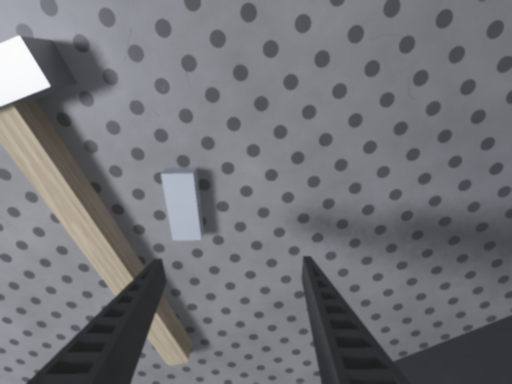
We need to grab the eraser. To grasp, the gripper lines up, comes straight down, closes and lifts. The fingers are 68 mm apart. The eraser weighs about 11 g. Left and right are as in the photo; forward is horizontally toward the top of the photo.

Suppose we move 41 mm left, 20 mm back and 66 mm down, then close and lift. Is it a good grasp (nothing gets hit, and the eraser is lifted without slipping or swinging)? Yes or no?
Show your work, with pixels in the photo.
Open fingertips: (140, 230) and (231, 228)
Their height above the table: 9 mm
Way in: clear.
The fingers overlap it by 3 mm from their tips.
Width at the pads: 20 mm
Once gripped, the pads press on it head-on.
Weight: about 11 g
Center of mass: (184, 205), 19 mm horizontally from the middle of where it's gripped
The pads can hold that.
Answer: Yes

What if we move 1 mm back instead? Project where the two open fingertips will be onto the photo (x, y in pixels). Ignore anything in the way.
(164, 271) and (302, 268)
